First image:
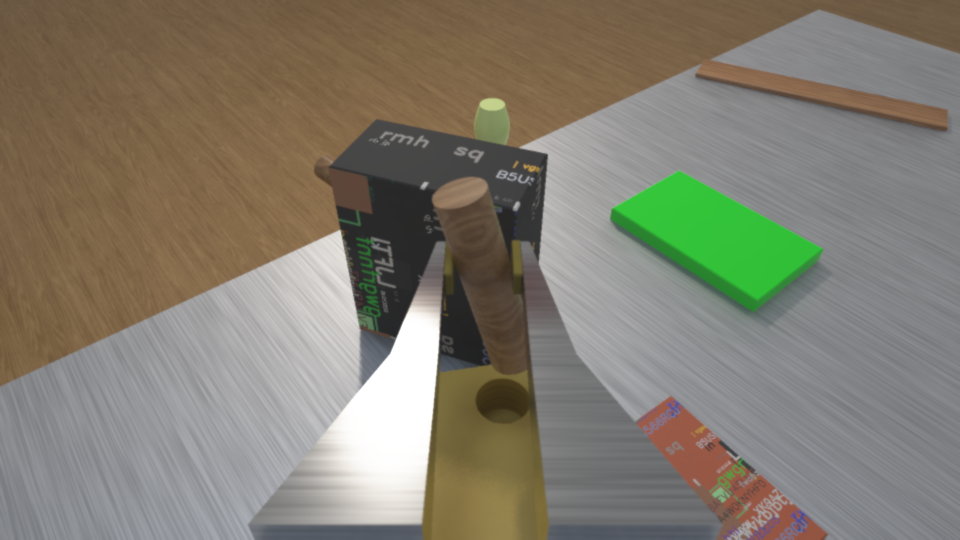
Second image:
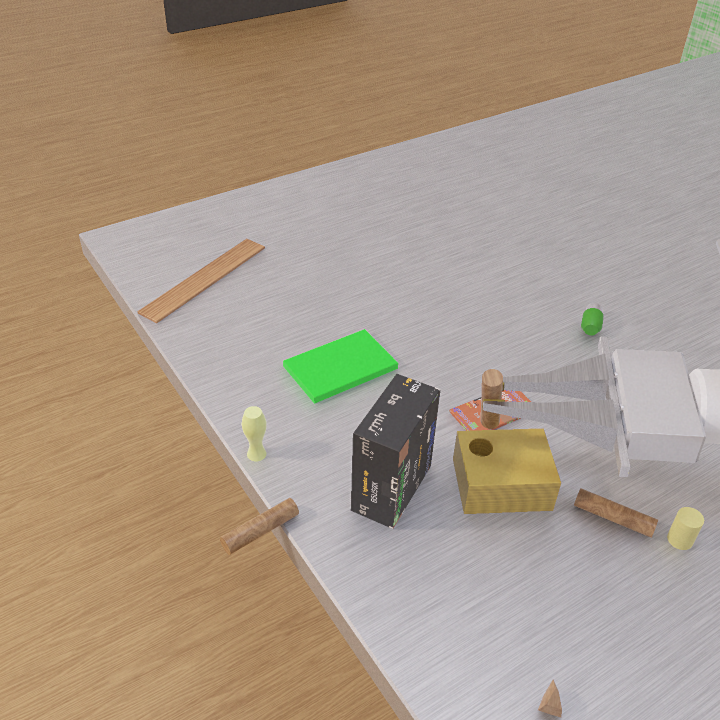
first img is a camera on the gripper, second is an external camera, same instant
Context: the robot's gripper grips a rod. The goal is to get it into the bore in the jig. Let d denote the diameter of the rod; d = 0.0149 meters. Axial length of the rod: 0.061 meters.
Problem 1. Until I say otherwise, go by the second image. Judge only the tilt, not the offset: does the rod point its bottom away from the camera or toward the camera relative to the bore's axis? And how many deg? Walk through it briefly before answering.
Bottom at (490, 420)
50 mm back along its center line: (492, 386)
If it were straight, that would be at (499, 372)
The difference has a component of 12.5 px toward the camera
At about 0.92 px/mm, that's 12.5 / 0.92 = 13.6 mm
Its tail end leans asin(13.6 / 50) = 16° that way, so its bottom points away from the camera
Answer: 16 degrees away
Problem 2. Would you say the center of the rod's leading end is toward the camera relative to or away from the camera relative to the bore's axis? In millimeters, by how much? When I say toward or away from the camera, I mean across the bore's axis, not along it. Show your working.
The second image: bottom at (490, 420), bore at (480, 446)
The first image: bottom at (514, 357), bore at (502, 399)
Let g be the gap along the axis, d the offset away from the second image's camera, and s the offset to the right in the second image
s ≈ 3.3 mm
In the second image it looks 21.3 mm out along the axis: 0.69 g + 0.73 d = 21.3
In the first image it looks 3.0 mm across the axis (right is positive): 1.0 d - 0.07 s = 3.0
Solving: g = 27.5 mm, d = 3.2 mm
Answer: 3.2 mm away
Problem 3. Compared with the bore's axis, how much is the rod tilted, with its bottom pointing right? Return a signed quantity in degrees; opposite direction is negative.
4
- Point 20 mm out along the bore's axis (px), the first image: (504, 363)
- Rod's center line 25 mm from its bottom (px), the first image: (494, 297)
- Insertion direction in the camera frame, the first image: [0.00, 0.73, 0.68]
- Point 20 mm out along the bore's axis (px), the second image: (484, 429)
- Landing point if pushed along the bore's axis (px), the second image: (485, 444)
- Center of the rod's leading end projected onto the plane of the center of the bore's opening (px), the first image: (511, 408)
